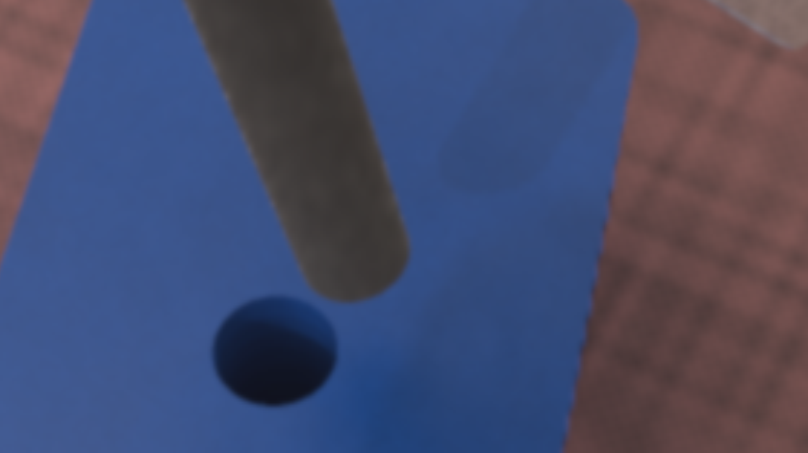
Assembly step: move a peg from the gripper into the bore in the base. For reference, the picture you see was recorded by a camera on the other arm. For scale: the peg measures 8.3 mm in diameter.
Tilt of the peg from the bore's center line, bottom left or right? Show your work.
Bottom at (355, 254)
20 mm back along its center line: (288, 76)
If it were straight, that would be at (342, 82)
The difference has a component of 53.2 px left
At about 15.79 px/mm, that's 53.2 / 15.79 = 3.4 mm
Its upper end leans asin(3.4 / 20) = 10° that way, so its bottom points right
So: right
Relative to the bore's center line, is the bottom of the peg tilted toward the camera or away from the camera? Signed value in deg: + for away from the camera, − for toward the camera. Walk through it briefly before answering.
If it were straight, the peg would be seen about 33° from end-on
It's seen about 37° from end-on
Its upper end leans 37 - 33 = 4° away from the camera, so its bottom points toward the camera
So: -4
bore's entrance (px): (275, 350)
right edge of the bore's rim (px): (337, 342)
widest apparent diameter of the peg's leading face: 112 px
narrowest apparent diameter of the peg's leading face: 91 px
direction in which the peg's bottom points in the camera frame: [0.20, 0.42, 0.88]
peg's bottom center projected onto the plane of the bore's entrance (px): (360, 330)
